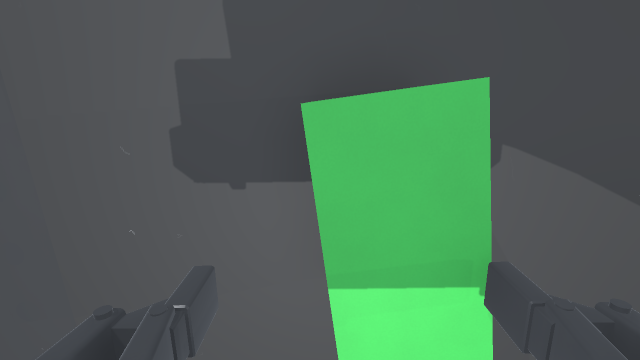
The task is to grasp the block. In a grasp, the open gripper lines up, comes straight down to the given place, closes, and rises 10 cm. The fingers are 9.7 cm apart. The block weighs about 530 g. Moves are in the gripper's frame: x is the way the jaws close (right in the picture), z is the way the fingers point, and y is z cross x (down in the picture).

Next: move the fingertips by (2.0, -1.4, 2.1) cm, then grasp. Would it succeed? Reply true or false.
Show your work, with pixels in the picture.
Open fingertips: (277, 228) and (512, 225)
Their height above the table: 7.0 cm
Way in: clear.
The fingers overlap it by 1.6 cm from their tips.
Width at the pads: 6.3 cm
Once gripped, the pads press on it about 5° from head-on.
Weight: about 530 g
Center of mass: (384, 207), 0.1 cm horizontally from the middle of where it's gripped
The pads can hold that.
Answer: true

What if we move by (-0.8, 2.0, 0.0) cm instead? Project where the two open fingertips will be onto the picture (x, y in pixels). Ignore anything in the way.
(200, 334) and (458, 331)

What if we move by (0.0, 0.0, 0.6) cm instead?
(222, 278) and (477, 275)
